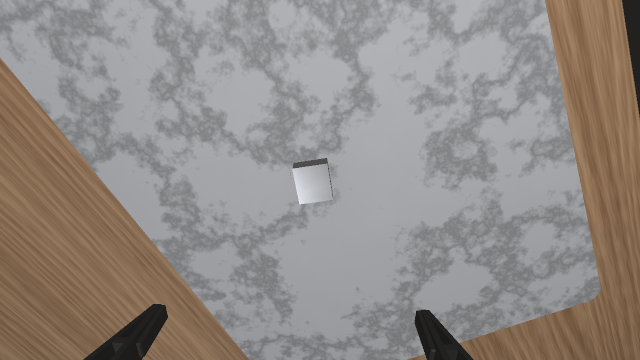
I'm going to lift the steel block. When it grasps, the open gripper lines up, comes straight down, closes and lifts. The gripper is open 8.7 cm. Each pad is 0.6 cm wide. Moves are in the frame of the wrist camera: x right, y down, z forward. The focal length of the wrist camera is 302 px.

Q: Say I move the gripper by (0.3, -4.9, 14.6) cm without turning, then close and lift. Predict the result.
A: It's held firmly, and lifts cleanly.

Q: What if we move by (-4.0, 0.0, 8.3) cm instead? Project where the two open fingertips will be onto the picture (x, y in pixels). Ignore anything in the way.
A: (170, 253) and (308, 255)

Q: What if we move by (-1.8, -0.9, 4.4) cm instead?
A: (177, 254) and (351, 258)
